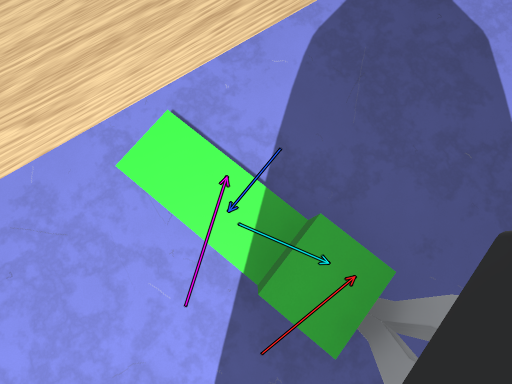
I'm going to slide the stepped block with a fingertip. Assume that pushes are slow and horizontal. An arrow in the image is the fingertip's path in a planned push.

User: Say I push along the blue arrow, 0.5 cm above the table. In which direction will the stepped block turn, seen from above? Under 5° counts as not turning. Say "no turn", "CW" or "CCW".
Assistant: CCW
